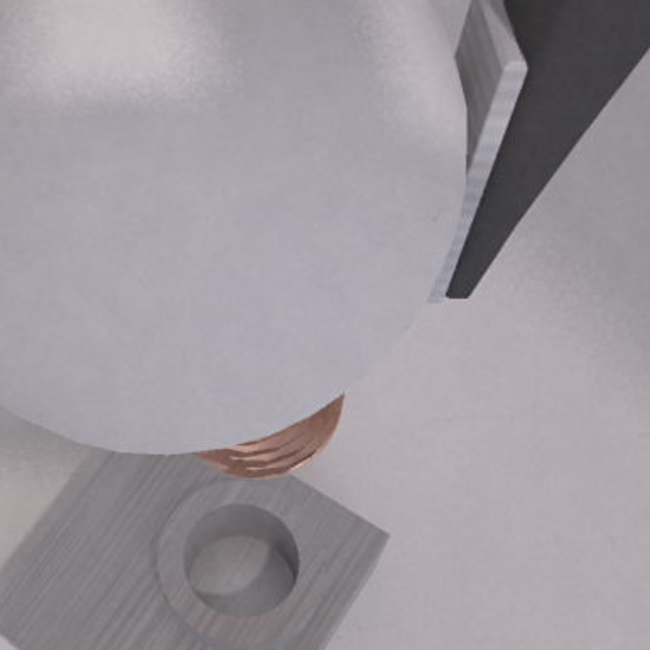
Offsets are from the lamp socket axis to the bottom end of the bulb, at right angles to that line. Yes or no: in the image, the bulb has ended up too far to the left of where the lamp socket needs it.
No
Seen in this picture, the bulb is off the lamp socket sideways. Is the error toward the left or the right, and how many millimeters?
Toward the right, 3.1 mm
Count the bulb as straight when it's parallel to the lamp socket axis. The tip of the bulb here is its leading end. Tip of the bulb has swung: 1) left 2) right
2
